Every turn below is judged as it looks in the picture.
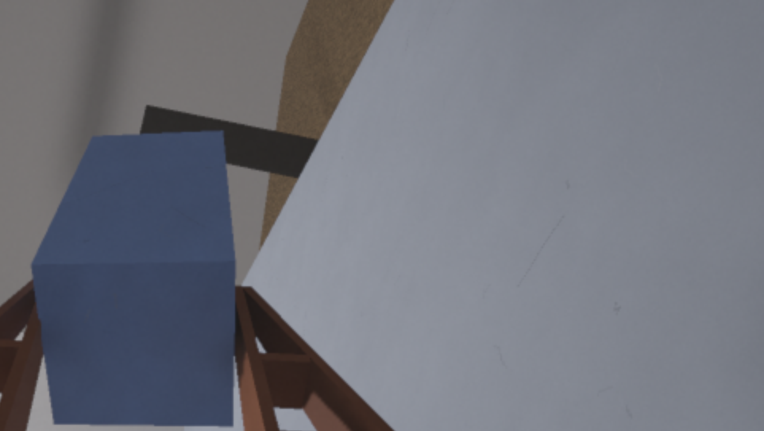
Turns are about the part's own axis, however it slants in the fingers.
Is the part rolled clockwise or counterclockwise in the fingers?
Counterclockwise
